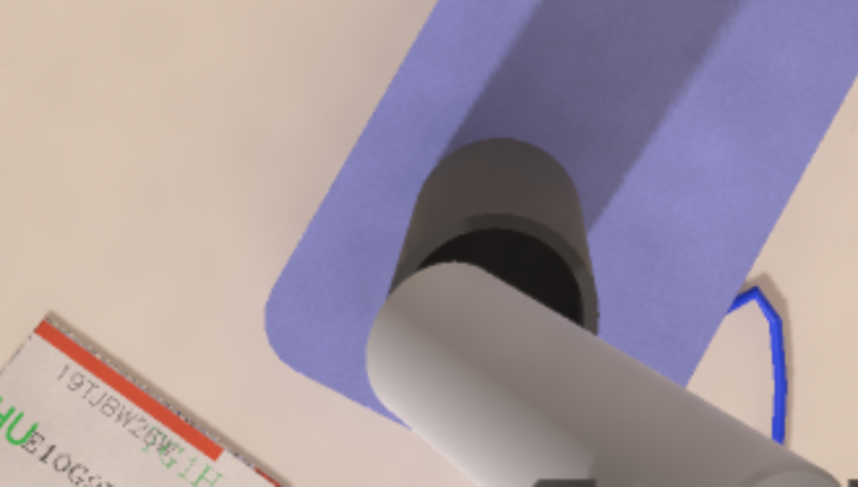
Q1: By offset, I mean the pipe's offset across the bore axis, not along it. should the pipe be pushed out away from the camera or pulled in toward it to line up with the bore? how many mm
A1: pulled in toward the camera, 0.8 mm

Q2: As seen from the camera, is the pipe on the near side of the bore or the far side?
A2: far

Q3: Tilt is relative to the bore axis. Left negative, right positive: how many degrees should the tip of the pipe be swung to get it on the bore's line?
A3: 28°

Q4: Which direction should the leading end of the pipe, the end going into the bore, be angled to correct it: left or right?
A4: right

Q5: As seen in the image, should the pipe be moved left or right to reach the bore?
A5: Right

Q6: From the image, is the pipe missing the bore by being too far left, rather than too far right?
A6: Yes

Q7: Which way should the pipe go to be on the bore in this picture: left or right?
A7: right
